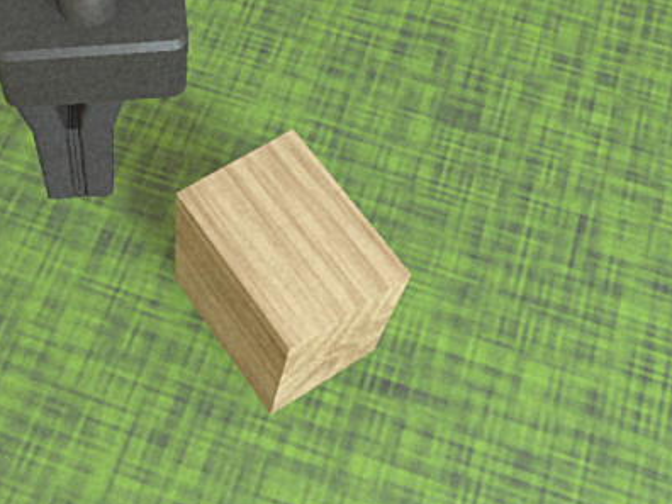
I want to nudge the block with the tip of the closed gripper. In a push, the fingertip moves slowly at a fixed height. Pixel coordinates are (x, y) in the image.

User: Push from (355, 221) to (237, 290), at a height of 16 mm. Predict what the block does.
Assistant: It slides, and turns counterclockwise by about 50° (seen from above).
